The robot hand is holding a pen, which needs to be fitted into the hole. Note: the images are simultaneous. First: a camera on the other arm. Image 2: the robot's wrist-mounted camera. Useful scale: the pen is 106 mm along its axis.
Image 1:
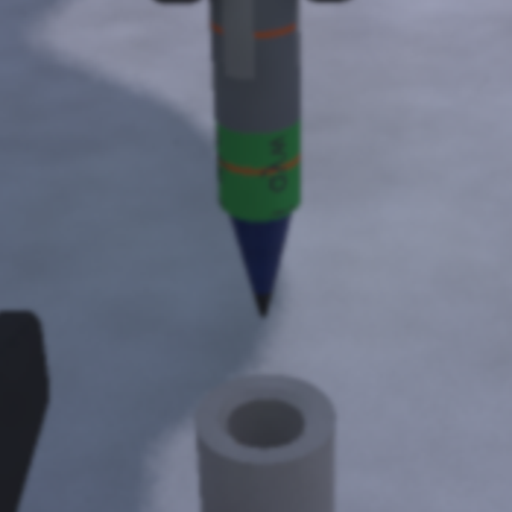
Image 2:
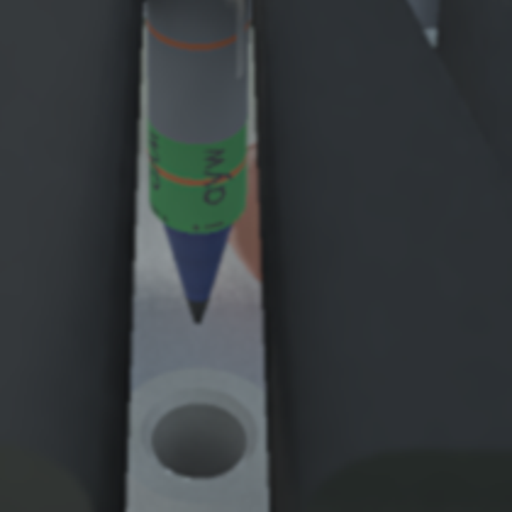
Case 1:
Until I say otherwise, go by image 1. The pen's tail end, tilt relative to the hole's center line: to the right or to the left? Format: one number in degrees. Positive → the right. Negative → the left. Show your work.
Leading end at (263,315)
30 mm back along its center line: (255,45)
If it were straight, that would be at (256,45)
The difference has a component of 0.7 px to the left
At about 10.91 px/mm, that's 0.7 / 10.91 = 0.1 mm
Its tail end leans asin(0.1 / 30) = 0° that way
Answer: 0
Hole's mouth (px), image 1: (265,416)
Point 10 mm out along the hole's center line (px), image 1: (263,343)
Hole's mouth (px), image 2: (199,432)
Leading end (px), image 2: (197,320)
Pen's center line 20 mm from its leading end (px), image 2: (197,140)
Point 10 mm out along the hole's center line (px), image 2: (198,352)
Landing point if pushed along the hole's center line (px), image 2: (198,432)
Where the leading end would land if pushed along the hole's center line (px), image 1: (266,417)
